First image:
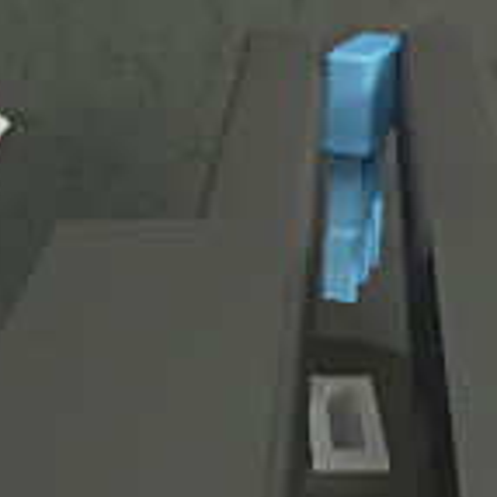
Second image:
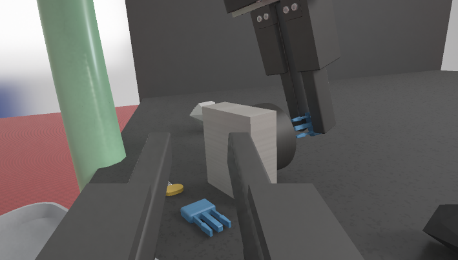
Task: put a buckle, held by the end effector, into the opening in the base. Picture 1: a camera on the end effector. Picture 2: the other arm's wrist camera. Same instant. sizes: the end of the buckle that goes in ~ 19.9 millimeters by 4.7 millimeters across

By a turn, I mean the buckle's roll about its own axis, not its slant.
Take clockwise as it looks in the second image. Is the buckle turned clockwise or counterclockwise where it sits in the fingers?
counterclockwise
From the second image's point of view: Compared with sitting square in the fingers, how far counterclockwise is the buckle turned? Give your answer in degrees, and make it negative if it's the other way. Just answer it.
13
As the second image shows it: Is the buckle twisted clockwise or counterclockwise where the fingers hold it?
counterclockwise
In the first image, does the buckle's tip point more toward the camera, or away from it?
away
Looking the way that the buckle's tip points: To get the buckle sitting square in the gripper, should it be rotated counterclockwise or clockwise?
counterclockwise
